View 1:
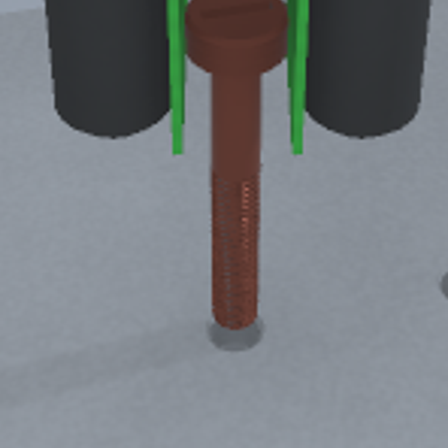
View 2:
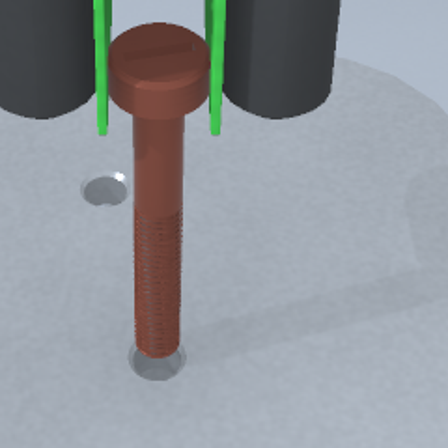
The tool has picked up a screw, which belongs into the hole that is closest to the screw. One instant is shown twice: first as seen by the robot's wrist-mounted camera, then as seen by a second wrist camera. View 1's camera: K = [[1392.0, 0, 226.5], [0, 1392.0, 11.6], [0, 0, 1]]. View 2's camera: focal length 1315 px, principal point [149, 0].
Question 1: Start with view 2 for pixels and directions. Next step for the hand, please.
It's lined up and straight, so guide it straight in.
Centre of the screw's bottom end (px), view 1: [235, 312]
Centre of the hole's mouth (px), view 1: [235, 328]
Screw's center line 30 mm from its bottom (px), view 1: [236, 35]
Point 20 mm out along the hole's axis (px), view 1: [235, 158]
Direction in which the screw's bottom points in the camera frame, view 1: [0.00, 0.80, 0.60]
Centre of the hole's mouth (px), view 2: [157, 356]
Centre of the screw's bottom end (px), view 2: [157, 341]
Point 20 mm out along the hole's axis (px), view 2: [158, 193]
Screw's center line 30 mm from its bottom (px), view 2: [158, 75]
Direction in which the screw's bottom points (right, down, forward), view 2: [0.00, 0.80, 0.60]
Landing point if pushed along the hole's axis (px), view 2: [157, 356]
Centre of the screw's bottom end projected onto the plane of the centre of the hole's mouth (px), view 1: [235, 328]
